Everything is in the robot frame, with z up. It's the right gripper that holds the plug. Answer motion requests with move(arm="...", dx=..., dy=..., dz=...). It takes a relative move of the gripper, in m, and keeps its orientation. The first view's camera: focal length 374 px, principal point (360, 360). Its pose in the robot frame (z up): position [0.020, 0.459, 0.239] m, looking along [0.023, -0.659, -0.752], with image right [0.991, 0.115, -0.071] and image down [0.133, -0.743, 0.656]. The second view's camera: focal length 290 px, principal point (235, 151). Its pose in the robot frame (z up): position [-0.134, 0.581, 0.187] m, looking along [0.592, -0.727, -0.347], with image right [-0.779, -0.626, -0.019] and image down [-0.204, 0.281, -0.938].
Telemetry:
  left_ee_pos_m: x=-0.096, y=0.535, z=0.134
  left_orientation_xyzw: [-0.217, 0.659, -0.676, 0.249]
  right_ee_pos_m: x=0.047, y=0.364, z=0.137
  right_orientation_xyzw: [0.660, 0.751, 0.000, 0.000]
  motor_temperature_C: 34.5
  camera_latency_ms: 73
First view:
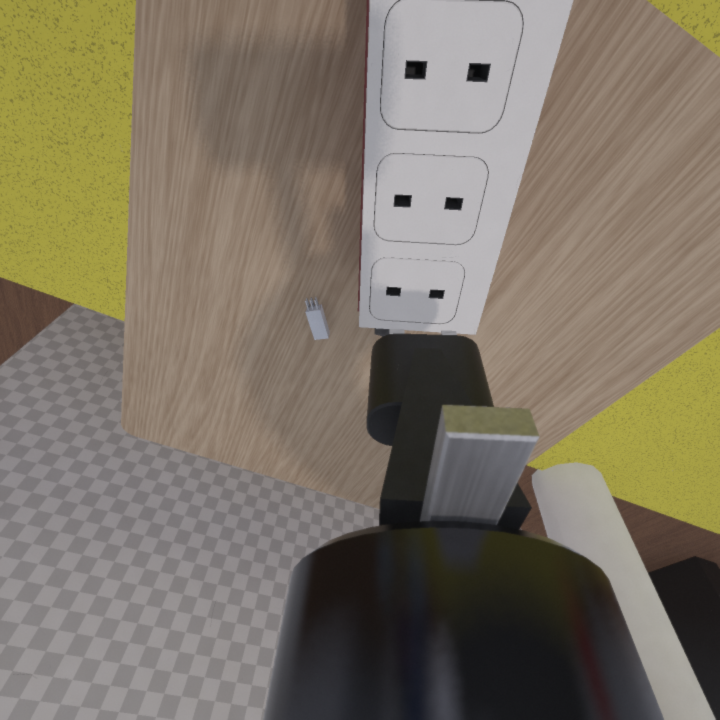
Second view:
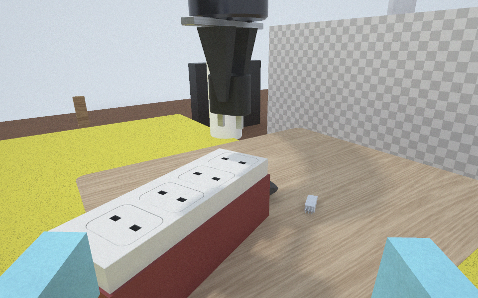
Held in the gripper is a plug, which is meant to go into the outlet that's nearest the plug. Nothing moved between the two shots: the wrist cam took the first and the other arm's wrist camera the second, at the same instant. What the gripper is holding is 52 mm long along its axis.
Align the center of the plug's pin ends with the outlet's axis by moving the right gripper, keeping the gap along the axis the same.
move(arm="right", dx=-0.001, dy=-0.002, dz=0.000)
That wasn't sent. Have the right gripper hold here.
move(arm="right", dx=0.000, dy=0.000, dz=0.000)
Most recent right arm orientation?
[0.660, 0.751, 0.000, 0.000]
